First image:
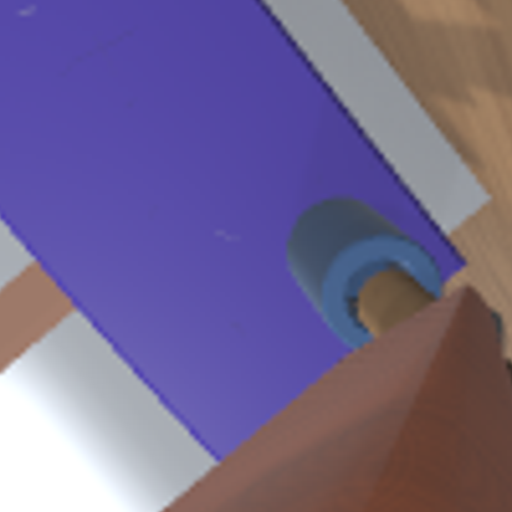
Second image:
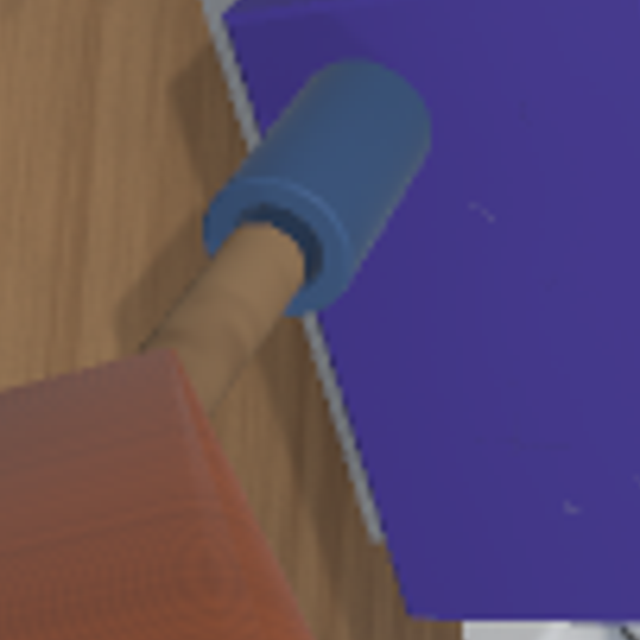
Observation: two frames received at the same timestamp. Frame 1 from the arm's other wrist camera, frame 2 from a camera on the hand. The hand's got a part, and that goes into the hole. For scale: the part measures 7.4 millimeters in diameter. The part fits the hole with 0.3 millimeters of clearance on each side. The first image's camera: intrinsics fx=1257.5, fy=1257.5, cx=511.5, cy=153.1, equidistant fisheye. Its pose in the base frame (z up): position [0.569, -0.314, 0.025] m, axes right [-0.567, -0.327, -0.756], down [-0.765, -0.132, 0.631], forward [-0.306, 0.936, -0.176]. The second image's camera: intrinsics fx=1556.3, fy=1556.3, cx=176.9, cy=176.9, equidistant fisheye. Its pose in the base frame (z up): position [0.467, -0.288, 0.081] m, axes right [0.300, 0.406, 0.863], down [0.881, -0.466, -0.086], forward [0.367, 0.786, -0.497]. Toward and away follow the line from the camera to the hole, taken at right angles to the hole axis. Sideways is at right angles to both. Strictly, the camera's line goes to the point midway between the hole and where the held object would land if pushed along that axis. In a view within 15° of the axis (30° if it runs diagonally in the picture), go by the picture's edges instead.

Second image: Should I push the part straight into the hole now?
Yes. It's lined up and straight, so push it straight in.
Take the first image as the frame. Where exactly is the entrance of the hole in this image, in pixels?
(384, 295)
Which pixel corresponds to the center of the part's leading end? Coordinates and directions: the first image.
(389, 301)
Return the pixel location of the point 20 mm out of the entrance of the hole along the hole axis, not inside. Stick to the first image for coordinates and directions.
(433, 346)
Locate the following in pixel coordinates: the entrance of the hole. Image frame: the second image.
(274, 250)
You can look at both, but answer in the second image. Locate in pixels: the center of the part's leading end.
(266, 257)
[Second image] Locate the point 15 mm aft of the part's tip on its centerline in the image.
(195, 356)
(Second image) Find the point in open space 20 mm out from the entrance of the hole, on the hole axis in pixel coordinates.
(179, 384)
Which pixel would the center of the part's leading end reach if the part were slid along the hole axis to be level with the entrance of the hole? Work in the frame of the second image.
(273, 247)
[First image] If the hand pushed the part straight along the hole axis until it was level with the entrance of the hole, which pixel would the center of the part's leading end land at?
(385, 297)
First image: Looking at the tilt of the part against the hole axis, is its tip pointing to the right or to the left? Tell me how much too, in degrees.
left, 0.3°
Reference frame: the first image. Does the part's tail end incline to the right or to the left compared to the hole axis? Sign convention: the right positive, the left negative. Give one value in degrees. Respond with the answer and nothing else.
+0.3
